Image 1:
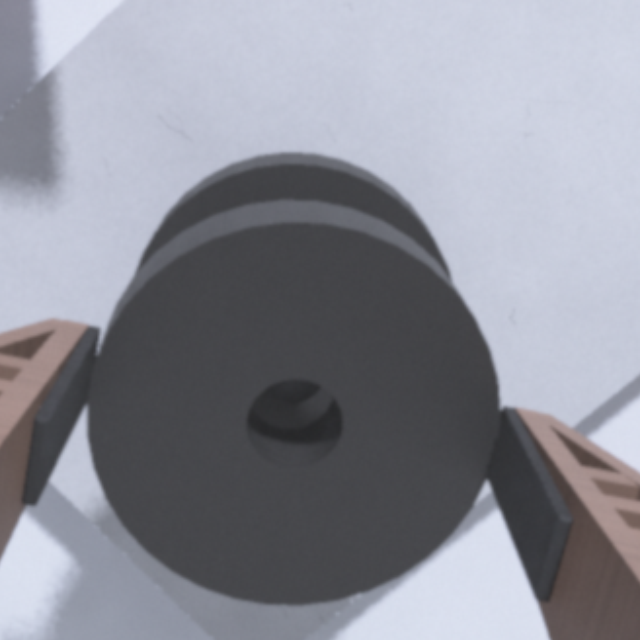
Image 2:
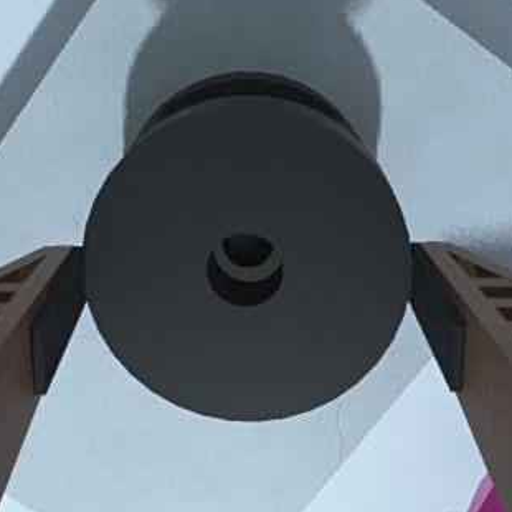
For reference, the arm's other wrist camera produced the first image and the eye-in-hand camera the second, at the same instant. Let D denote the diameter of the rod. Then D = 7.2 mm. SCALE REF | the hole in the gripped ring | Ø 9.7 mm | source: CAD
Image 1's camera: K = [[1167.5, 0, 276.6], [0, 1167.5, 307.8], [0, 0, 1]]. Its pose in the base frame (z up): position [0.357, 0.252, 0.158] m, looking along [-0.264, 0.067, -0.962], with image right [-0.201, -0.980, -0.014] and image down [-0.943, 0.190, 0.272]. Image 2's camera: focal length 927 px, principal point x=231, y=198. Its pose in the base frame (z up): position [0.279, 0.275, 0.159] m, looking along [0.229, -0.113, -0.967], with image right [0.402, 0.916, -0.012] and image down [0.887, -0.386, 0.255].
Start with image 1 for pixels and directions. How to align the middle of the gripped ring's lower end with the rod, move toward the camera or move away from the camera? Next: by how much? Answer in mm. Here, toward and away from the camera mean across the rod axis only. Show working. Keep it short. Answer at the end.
Image 1: leading end at x=290, y=387, rod at x=292, y=373
Image 2: leading end at x=248, y=247, rod at x=248, y=243
Let g be the gap along the axis, d the offset away from image 1's camera, and s the offset to the right in image 1
s ≈ -0.2 mm
In image 1 it looks 1.6 mm out along the axis: 0.33 g + 0.95 d = 1.6
In image 2 it looks 0.5 mm out along the axis: 0.3 g - 0.94 d + 0.18 s = 0.5
Solving: g = 3.4 mm, d = 0.5 mm
Answer: toward, 0.5 mm
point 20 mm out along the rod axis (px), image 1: x=291, y=441
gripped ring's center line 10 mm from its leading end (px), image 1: x=294, y=424
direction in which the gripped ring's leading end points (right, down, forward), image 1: [-0.04, -0.30, 0.95]
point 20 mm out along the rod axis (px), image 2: x=248, y=294
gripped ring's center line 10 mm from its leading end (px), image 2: x=244, y=270
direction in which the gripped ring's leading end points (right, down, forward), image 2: [0.07, -0.23, 0.97]
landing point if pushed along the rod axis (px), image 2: x=248, y=240
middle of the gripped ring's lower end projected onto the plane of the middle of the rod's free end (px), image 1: x=290, y=377
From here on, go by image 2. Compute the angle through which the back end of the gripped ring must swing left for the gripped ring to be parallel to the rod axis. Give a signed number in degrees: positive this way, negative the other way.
-3
